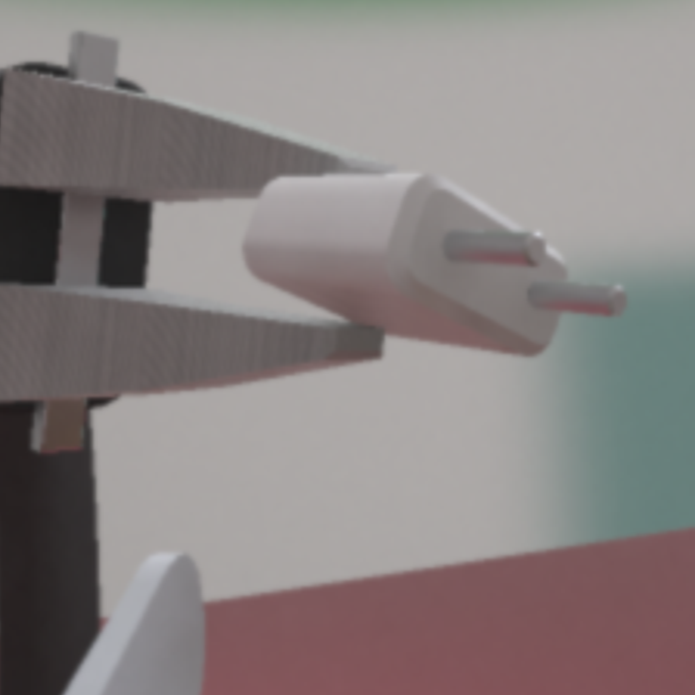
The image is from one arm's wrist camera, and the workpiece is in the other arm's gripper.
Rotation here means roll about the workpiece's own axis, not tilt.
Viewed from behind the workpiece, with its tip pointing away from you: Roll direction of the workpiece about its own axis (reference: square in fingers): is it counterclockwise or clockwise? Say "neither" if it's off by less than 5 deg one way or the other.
counterclockwise
